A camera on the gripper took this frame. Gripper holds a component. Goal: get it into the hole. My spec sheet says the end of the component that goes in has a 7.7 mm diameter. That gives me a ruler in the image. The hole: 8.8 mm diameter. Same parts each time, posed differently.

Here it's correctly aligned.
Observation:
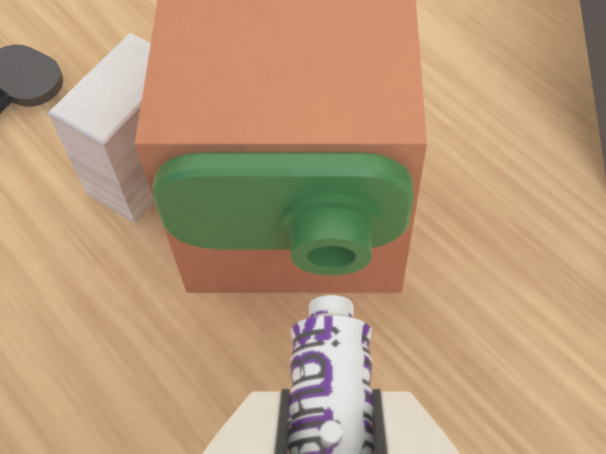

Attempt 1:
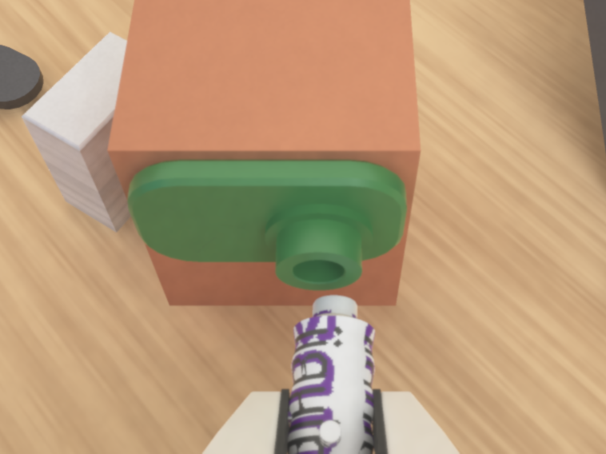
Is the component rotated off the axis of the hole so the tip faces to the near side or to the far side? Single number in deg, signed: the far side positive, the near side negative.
0.2

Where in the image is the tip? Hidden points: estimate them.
[335, 304]

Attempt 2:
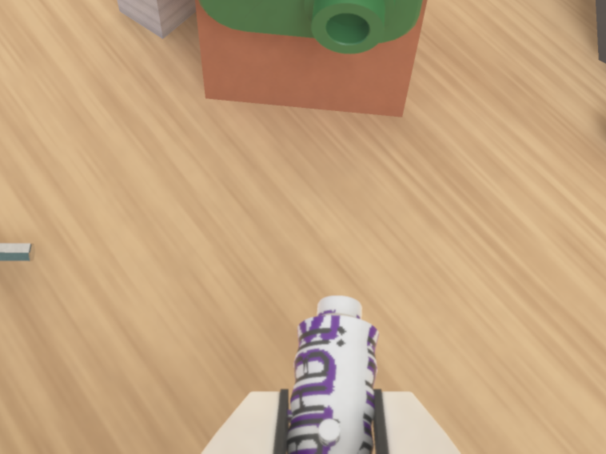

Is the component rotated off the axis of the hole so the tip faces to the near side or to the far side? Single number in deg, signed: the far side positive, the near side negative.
0.0

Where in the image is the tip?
[340, 304]

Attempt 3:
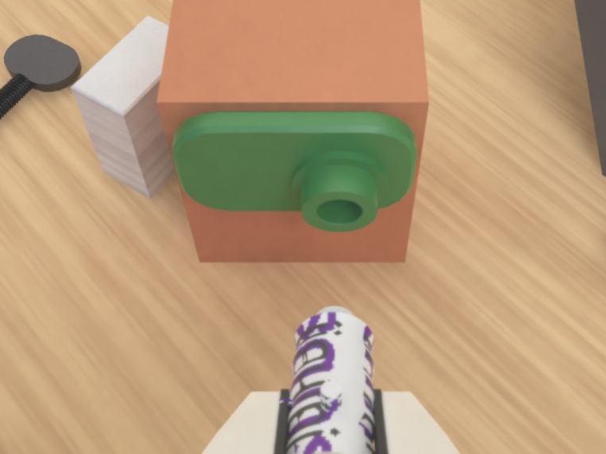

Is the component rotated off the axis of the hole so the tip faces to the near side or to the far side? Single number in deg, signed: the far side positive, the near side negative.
21.4

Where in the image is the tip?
[334, 320]

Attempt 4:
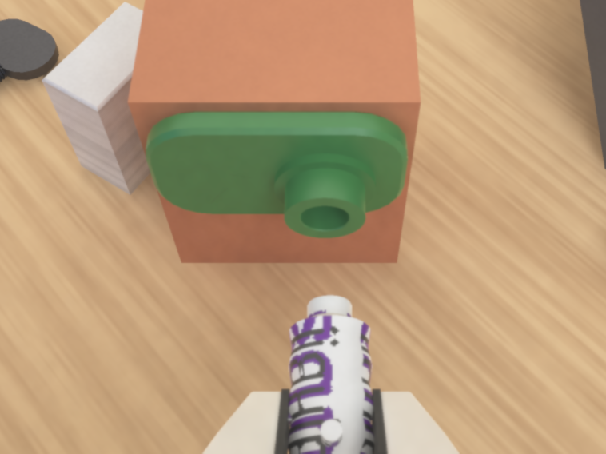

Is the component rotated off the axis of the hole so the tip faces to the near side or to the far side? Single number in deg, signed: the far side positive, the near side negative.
0.8

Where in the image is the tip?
[329, 304]
